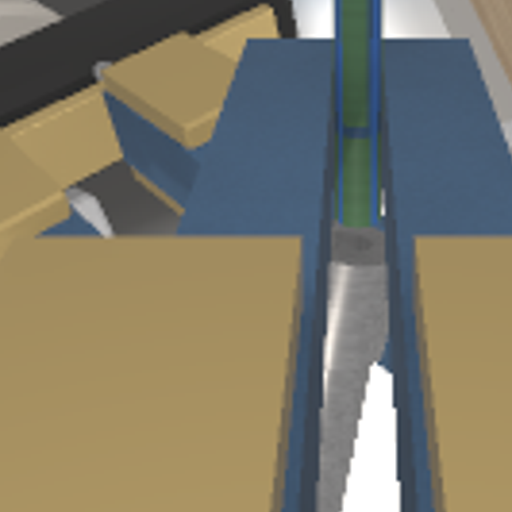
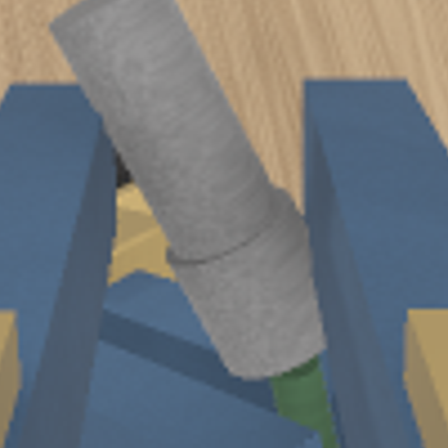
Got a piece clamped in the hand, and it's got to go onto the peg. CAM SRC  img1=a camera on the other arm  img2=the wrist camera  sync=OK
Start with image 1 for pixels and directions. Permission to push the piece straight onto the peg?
No. Tilt the piece's tail end 11 degrees right and 10 degrees away from the camera, pivoting on its leading end. Move the piece 1.4 mm right and 1.8 mm toward the camera. Then push it straight on.
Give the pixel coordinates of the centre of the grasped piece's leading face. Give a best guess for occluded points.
(349, 241)
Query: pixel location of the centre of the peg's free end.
(358, 215)
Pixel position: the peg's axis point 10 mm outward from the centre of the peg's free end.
(358, 268)
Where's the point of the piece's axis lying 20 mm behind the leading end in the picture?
(327, 350)
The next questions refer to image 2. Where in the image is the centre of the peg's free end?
(294, 363)
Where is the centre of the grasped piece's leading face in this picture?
(287, 335)
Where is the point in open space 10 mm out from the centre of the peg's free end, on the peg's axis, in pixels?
(280, 300)
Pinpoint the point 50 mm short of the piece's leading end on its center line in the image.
(113, 15)
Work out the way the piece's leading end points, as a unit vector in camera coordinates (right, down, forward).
[0.46, 0.86, 0.23]
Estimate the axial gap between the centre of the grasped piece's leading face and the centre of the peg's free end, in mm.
5.9 mm
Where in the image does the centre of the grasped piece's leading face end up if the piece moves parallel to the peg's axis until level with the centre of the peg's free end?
(295, 372)
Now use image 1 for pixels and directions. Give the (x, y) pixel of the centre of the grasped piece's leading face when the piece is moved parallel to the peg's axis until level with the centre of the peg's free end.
(349, 210)
